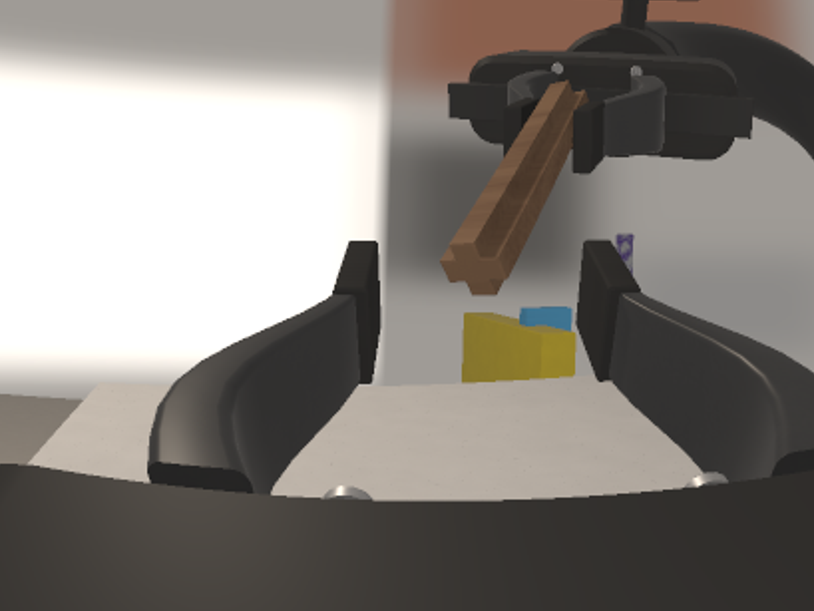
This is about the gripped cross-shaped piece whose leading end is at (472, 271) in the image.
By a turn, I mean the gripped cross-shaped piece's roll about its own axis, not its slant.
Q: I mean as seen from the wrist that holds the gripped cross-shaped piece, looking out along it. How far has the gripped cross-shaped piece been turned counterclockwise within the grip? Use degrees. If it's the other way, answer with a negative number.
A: -14
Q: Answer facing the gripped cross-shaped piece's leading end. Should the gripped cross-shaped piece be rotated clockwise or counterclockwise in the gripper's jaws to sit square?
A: clockwise
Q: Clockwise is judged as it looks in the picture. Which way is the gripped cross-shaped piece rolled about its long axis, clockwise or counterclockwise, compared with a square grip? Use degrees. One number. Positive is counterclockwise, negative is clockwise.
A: 14
